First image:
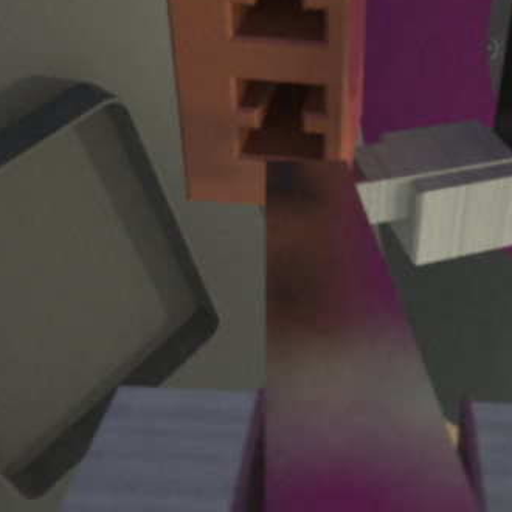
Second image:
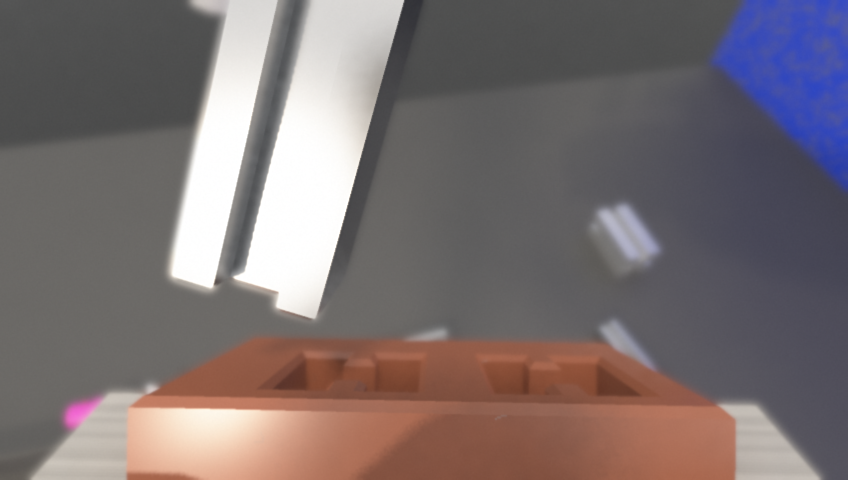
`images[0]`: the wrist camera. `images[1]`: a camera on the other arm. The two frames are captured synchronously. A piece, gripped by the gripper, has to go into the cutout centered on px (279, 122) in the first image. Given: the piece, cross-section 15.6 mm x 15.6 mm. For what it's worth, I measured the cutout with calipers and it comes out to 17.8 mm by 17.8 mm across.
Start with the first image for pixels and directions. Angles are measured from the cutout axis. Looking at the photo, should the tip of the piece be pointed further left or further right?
It should be pointed further right.

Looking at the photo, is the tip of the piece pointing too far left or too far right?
It's pointing too far left.

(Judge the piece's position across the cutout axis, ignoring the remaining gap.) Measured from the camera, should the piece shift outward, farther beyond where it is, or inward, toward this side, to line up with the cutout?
Inward

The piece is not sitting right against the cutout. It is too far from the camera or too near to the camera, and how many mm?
Too far from the camera, by 7.2 mm.

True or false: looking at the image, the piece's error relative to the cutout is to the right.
True

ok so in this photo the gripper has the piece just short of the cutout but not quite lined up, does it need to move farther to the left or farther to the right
farther to the left

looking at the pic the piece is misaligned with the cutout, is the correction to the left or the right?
to the left

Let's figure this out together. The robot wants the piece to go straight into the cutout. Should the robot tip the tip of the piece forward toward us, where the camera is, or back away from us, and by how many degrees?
Forward toward us, 19 degrees.
